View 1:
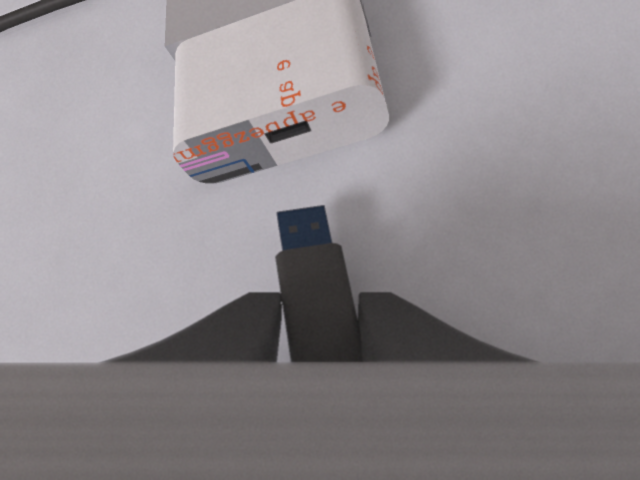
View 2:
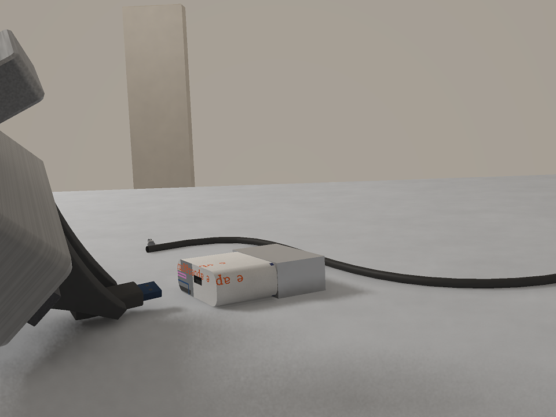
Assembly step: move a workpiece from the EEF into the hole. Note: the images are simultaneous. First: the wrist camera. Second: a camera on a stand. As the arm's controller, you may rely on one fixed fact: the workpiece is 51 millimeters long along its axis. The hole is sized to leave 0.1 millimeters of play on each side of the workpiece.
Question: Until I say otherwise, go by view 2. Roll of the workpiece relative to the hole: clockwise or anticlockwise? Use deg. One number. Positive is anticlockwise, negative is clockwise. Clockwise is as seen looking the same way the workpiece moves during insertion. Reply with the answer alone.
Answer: -17
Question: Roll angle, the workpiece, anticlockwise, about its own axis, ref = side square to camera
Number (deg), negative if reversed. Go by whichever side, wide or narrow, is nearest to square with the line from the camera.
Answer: -32
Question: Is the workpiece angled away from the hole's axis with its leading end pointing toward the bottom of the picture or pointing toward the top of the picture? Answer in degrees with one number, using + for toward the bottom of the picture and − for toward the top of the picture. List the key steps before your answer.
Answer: Leading end at (157, 288)
20 mm back along its center line: (125, 296)
If it were straight, that would be at (124, 294)
The difference has a component of 2.2 px toward the bottom of the picture
At about 1.76 px/mm, that's 2.2 / 1.76 = 1.2 mm
Its back end leans asin(1.2 / 20) = 3° that way, so its leading end points toward the top of the picture
Answer: -3
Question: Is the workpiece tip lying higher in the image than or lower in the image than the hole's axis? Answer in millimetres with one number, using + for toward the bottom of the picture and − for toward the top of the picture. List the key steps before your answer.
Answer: Leading end at (157, 288), hole at (197, 280)
Gap along the axis ≈ 25.5 mm
Pushed straight in, it lands at (198, 282)
Its miss has a component of 2.3 px toward the bottom of the picture
Scale that way ≈ 1.66 px/mm
Offset = 2.3 / 1.66 = 1.4 mm
Answer: 1.4
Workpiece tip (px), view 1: (300, 212)
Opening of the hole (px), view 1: (288, 132)
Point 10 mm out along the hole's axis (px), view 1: (291, 161)
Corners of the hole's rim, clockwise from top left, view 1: (263, 133), (306, 119), (312, 131), (270, 144)
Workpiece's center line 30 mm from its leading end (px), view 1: (321, 326)
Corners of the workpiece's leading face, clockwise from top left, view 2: (153, 280), (162, 290), (162, 296), (153, 287)
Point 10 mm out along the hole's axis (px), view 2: (182, 282)
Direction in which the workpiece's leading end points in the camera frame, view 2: [0.84, -0.15, 0.51]
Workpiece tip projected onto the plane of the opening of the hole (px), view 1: (291, 134)
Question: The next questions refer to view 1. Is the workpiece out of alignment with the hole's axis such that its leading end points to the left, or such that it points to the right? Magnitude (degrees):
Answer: Left, 3°
